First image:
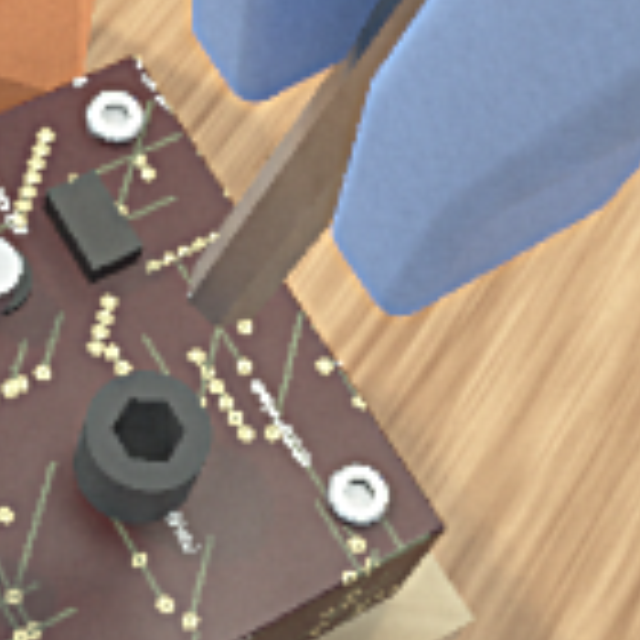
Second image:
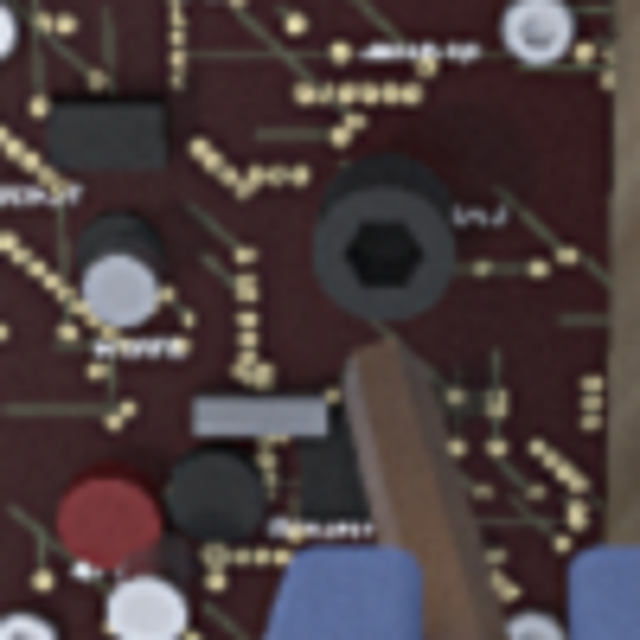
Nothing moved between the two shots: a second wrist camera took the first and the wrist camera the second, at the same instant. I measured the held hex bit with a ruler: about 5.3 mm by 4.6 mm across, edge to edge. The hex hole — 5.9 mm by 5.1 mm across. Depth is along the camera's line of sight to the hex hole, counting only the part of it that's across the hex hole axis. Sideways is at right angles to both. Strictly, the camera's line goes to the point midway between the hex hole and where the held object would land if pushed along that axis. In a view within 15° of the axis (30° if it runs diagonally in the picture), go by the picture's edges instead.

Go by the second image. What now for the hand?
Swing the held hex bit's rear end 8° left, pivoting on its tip. Twist it 17° clockwise, as seen from its rear end. Move the held hex bit 0.0006 m left and 0.0012 m away from the camera. Then push it straight in.

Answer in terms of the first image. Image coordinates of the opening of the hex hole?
[148, 429]

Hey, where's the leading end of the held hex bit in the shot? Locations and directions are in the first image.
[222, 293]

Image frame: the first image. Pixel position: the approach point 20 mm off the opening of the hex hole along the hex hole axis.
[191, 321]

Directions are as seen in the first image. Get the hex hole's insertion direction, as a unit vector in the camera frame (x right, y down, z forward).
[-0.13, 0.50, 0.86]

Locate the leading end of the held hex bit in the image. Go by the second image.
[383, 375]

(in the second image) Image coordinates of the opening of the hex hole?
[383, 254]

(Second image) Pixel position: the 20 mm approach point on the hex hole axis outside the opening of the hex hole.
[374, 363]

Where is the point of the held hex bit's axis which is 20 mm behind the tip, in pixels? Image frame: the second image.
[422, 516]

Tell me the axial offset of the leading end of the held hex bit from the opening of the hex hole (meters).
0.0247

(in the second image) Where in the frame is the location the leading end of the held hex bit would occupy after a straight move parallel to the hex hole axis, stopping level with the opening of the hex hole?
[394, 239]

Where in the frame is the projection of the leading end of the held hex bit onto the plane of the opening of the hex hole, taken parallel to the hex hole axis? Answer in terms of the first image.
[166, 431]
